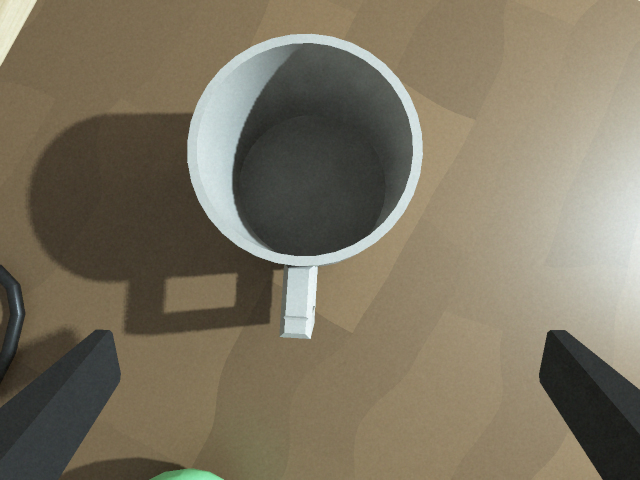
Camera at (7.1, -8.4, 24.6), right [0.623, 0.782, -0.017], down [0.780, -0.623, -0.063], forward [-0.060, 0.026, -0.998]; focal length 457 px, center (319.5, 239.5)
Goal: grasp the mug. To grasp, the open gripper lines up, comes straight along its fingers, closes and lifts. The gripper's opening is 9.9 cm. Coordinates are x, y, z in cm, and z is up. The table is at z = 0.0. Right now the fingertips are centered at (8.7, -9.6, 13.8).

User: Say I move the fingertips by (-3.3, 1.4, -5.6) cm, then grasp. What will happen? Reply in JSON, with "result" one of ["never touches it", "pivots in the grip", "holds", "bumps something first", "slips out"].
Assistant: {"result": "slips out"}

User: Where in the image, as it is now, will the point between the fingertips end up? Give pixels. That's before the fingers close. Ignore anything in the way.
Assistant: (301, 227)
